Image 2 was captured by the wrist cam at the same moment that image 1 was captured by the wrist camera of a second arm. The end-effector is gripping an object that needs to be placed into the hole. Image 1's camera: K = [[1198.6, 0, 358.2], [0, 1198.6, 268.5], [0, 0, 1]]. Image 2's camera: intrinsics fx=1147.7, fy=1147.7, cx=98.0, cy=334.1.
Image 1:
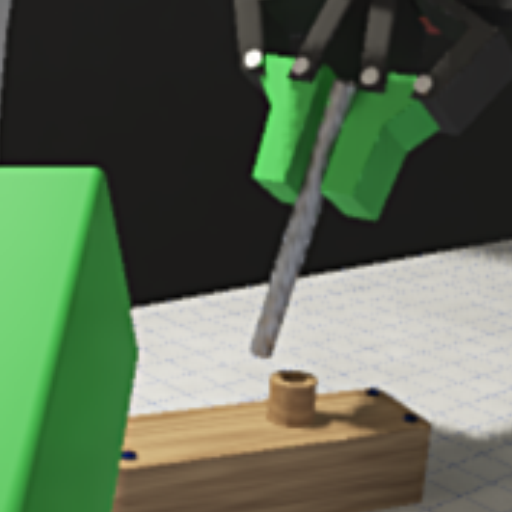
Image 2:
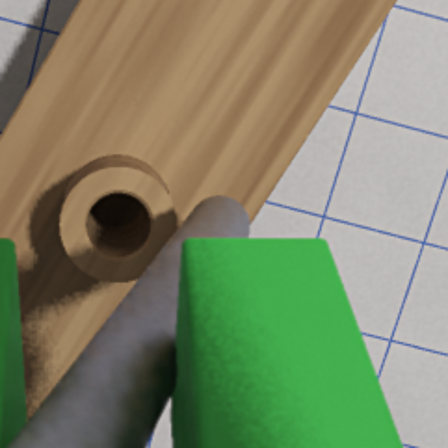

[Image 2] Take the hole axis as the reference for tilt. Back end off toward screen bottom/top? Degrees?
Toward screen bottom, 2°
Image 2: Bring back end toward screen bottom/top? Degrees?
Toward screen top, 2°
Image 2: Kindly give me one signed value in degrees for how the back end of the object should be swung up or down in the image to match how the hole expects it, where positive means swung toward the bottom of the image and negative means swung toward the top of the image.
-2°
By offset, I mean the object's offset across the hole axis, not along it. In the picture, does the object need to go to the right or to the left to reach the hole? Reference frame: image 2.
It needs to go to the left.
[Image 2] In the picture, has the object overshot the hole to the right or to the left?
It has overshot to the right.
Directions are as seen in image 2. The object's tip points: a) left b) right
b
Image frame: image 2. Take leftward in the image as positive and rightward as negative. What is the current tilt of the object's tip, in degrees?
-13°
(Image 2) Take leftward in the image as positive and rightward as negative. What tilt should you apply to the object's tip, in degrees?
13°
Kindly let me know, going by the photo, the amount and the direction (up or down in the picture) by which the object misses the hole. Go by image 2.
Up, 0.8 mm
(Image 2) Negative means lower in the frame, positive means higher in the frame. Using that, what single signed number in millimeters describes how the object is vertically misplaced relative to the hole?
+0.8 mm
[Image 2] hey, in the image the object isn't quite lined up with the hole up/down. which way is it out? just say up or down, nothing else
up
